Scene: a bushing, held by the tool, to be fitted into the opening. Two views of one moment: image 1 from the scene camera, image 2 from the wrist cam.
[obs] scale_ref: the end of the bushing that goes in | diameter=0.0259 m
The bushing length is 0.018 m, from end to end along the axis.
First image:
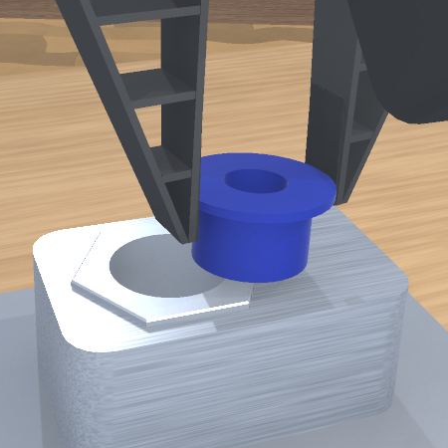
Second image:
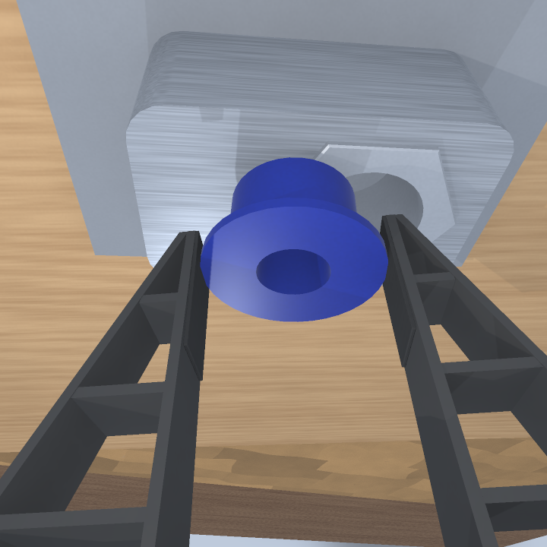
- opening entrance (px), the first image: [170, 264]
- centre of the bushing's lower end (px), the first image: [249, 254]
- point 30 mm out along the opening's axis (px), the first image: [172, 139]
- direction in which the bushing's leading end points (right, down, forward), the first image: [-0.07, 0.95, 0.30]
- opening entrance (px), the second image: [362, 220]
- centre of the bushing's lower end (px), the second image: [293, 206]
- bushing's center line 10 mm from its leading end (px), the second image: [293, 242]
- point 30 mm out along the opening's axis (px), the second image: [387, 332]
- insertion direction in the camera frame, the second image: [-0.03, -0.76, 0.65]
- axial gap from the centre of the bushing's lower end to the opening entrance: 3 mm
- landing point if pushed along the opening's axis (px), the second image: [292, 198]
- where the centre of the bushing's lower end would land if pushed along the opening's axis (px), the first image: [248, 265]

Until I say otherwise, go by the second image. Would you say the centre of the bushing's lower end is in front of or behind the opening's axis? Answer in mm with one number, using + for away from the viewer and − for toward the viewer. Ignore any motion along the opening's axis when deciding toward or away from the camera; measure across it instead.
-10

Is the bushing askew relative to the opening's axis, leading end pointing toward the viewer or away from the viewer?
toward

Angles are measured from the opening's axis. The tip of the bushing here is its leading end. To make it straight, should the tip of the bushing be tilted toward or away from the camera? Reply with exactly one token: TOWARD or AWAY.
AWAY

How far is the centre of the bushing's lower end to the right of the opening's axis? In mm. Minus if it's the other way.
-14

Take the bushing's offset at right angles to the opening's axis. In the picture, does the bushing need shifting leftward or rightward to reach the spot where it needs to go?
It needs shifting rightward.

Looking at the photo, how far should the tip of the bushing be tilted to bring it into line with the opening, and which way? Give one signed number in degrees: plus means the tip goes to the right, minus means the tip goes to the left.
-4°
